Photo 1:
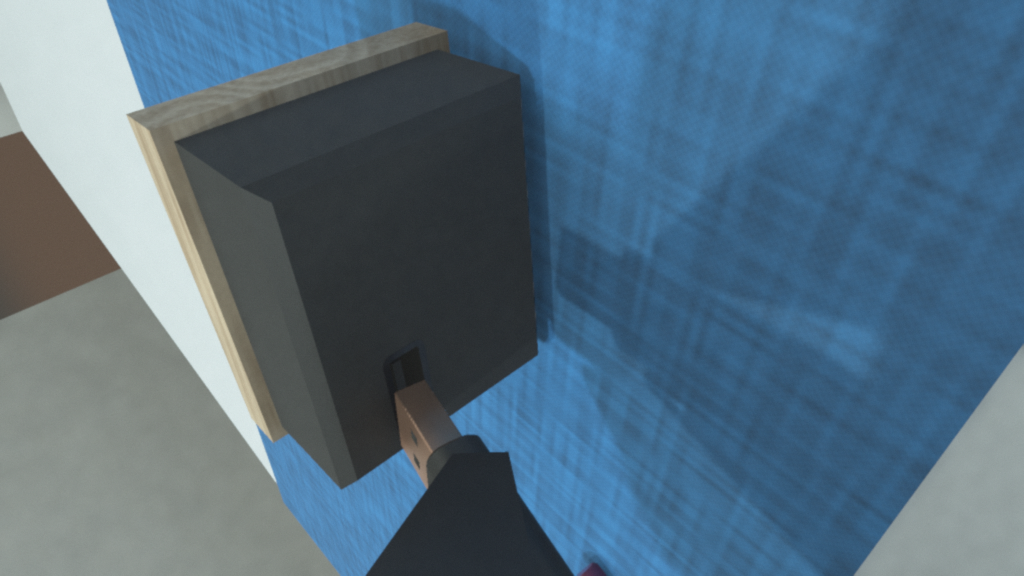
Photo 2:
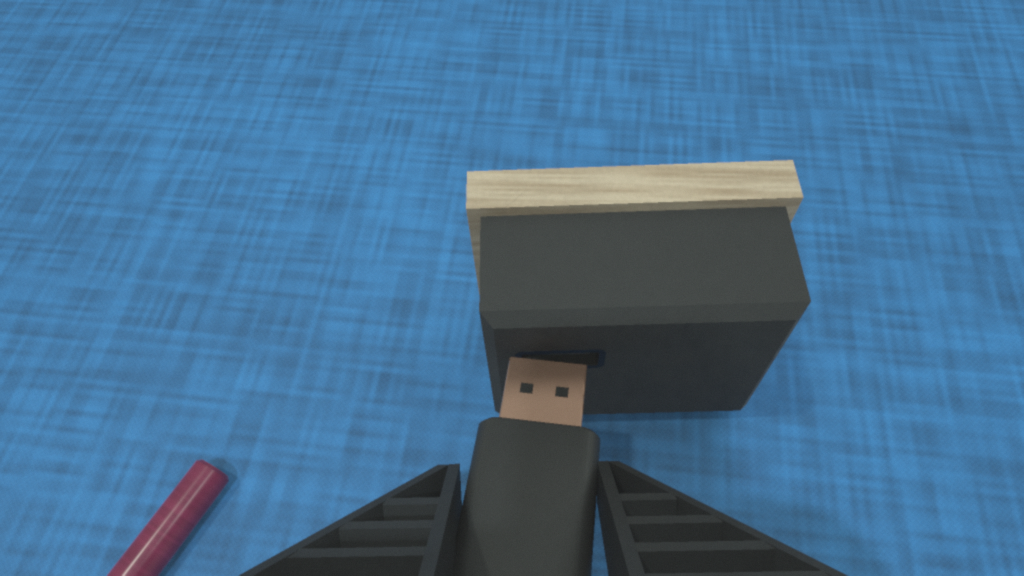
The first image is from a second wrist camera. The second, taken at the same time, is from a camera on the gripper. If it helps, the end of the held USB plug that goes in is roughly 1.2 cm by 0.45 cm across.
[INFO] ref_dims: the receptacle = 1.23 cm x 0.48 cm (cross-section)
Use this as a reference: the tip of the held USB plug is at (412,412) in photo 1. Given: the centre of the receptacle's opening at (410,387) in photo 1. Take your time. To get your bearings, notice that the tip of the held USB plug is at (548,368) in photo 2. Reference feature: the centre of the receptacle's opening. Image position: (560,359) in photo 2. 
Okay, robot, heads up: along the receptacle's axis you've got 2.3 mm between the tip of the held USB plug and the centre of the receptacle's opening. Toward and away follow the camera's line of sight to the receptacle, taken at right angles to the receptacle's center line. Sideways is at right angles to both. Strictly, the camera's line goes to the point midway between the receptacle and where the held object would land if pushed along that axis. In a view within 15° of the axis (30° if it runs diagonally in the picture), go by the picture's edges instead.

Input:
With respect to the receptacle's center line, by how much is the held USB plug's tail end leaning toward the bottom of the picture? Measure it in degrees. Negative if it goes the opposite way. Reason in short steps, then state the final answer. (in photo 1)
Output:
Tip at (412,412)
10 mm back along its center line: (446,467)
If it were straight, that would be at (458,451)
The difference has a component of 19.8 px toward the bottom of the picture
At about 7.98 px/mm, that's 19.8 / 7.98 = 2.5 mm
Its tail end leans asin(2.5 / 10) = 14° that way, so its tip points toward the top of the picture
Answer: 14

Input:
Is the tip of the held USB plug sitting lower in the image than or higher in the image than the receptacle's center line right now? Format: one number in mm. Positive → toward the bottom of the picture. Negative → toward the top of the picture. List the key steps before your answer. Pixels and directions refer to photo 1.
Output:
Tip at (412,412), receptacle at (410,387)
Gap along the axis ≈ 2.3 mm
Pushed straight in, it lands at (402,404)
Its miss has a component of 18.5 px toward the bottom of the picture
Scale that way ≈ 7.34 px/mm
Offset = 18.5 / 7.34 = 2.5 mm
Answer: 2.5
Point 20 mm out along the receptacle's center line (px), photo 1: (507,466)
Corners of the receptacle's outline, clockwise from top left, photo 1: (388,362), (417,345), (430,408), (403,426)
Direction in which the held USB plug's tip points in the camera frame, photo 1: [-0.52, -0.59, 0.62]
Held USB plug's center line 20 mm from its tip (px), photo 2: (532,484)
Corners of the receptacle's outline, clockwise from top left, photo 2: (521,354), (599,352), (597,365), (522,367)
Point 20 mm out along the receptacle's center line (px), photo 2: (566,484)
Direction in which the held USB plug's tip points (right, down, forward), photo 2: [0.14, -0.72, 0.67]
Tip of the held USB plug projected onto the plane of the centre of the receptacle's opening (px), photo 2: (547,355)
